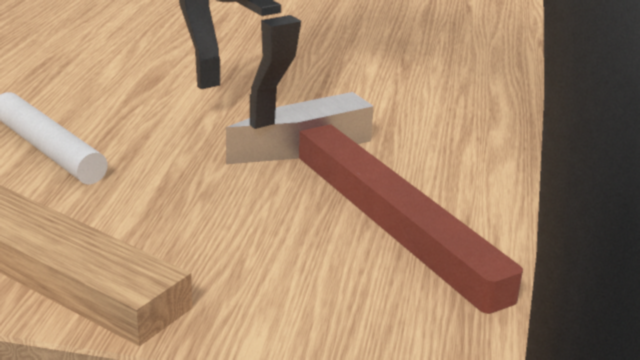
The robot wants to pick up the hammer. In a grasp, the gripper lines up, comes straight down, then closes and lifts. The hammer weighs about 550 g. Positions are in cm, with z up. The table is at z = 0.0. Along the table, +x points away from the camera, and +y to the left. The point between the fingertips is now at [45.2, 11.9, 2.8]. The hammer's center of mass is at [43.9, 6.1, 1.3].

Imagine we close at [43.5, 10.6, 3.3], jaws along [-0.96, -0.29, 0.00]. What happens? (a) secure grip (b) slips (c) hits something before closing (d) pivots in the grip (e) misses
e

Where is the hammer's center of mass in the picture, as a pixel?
[318, 135]
